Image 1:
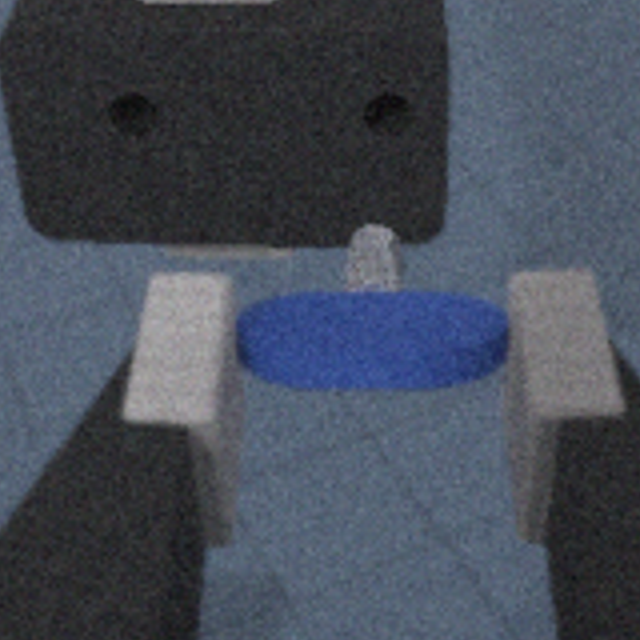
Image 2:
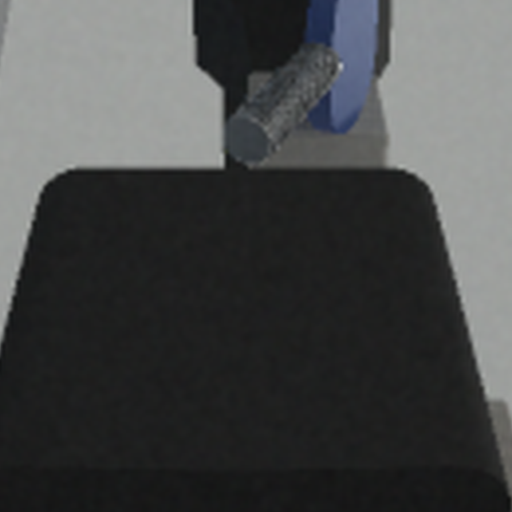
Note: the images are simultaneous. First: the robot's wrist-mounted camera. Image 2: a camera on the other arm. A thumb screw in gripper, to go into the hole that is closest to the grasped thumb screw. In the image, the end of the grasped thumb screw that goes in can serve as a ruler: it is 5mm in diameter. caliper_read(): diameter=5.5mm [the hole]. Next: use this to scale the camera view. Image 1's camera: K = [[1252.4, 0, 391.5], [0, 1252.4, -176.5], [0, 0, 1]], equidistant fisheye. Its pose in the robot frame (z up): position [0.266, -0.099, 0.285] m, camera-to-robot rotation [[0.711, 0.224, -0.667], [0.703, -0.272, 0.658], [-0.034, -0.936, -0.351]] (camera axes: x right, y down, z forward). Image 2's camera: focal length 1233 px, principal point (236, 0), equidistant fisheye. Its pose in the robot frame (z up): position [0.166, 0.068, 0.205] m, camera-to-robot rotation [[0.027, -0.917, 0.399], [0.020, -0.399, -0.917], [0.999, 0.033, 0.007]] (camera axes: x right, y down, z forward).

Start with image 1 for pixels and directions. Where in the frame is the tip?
(374, 248)
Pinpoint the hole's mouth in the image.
(389, 115)
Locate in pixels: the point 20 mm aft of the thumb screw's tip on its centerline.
(373, 317)
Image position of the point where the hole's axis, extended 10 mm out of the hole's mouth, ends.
(391, 171)
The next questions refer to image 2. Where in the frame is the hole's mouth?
(288, 240)
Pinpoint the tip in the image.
(246, 141)
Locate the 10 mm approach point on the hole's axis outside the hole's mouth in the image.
(284, 172)
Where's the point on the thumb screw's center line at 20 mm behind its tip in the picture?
(325, 56)
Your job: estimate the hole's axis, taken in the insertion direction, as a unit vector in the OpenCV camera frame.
[0.00, 0.38, -0.92]
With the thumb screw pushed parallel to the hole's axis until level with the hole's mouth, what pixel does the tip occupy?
(248, 259)
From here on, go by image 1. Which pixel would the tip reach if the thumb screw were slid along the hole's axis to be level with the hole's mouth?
(373, 138)
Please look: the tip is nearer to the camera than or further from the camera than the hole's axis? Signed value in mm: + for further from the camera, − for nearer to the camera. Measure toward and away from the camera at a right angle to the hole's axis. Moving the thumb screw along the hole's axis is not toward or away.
3
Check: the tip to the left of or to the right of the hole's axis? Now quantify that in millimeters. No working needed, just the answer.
2 mm left
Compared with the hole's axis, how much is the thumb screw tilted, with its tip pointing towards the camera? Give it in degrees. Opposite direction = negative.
-24
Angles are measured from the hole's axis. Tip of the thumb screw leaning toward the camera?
No
